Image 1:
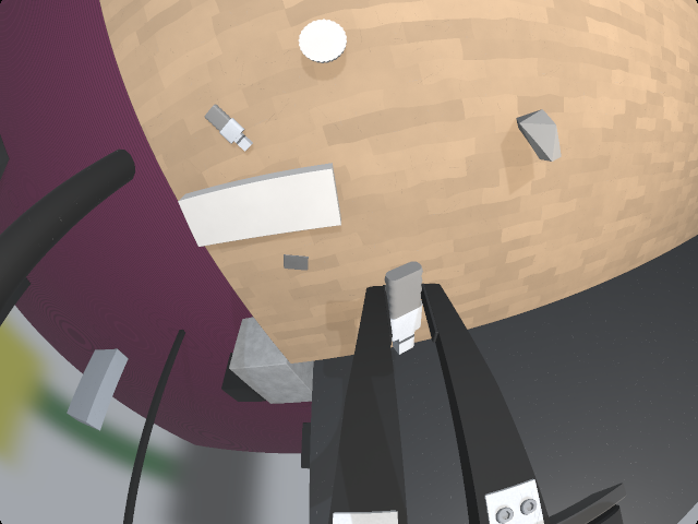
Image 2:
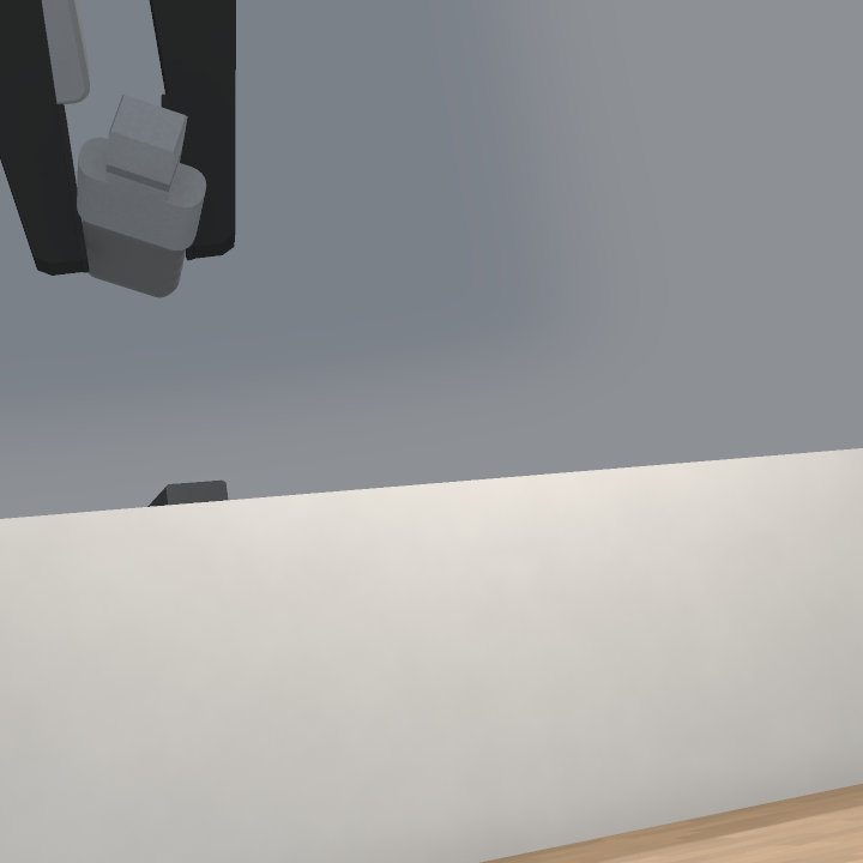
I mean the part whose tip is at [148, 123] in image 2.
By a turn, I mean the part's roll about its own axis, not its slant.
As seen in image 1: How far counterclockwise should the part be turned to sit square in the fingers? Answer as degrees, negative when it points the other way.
-25
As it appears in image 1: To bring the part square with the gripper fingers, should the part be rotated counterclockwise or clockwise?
Clockwise
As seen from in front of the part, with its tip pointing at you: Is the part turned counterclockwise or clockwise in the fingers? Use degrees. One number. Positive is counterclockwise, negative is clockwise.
-25
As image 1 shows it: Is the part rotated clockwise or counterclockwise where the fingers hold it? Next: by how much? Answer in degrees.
Counterclockwise, 25°
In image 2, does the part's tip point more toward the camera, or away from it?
Toward
